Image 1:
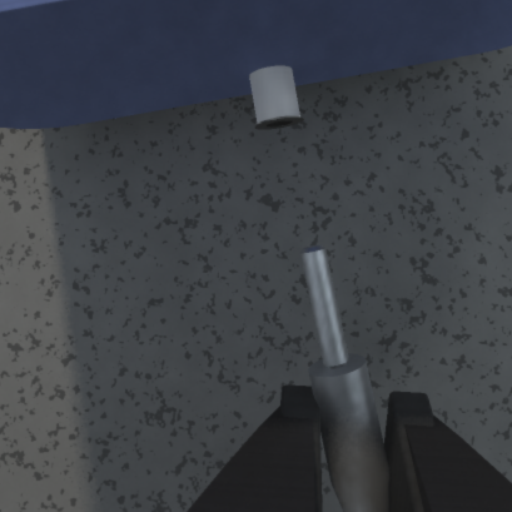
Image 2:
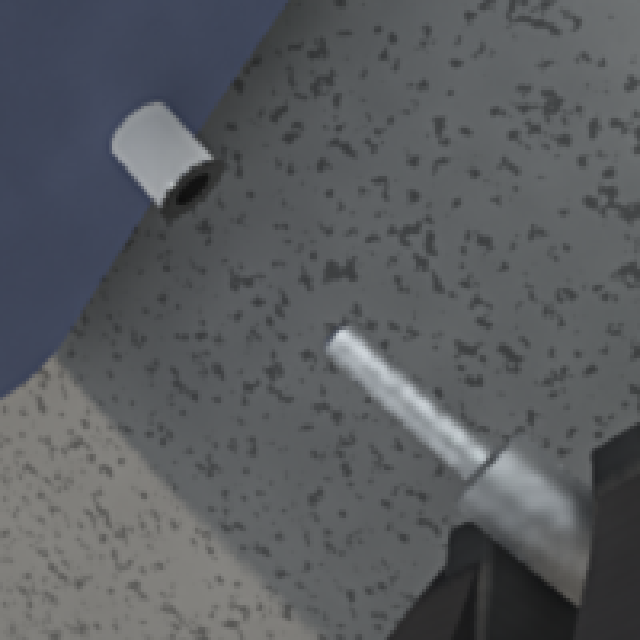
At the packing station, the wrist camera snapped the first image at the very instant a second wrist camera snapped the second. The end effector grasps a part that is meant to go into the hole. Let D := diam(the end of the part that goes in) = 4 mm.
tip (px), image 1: (312, 246)
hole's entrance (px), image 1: (279, 123)
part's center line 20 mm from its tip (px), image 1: (339, 378)
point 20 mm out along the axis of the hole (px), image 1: (300, 244)
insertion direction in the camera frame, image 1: [-0.17, -0.98, 0.12]
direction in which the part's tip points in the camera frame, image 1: [-0.20, -0.97, 0.11]
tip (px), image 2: (334, 333)
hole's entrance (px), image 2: (192, 189)
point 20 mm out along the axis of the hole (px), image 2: (331, 336)
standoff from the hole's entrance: 20.5 mm
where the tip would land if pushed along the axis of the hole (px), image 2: (187, 178)
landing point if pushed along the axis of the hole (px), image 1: (289, 119)

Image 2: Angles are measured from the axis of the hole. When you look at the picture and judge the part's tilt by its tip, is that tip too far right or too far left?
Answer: The tip is too far left.

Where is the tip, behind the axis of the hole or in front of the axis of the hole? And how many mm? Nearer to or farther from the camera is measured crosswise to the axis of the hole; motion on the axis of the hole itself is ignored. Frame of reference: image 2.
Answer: 2.8 mm in front

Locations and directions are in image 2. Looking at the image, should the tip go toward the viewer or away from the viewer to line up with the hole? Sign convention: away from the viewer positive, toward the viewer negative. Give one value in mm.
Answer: 2.8

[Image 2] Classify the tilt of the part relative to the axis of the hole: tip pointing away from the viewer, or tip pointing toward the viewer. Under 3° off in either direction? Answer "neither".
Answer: neither

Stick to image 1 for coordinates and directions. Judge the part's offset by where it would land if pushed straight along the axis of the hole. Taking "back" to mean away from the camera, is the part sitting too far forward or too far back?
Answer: too far forward
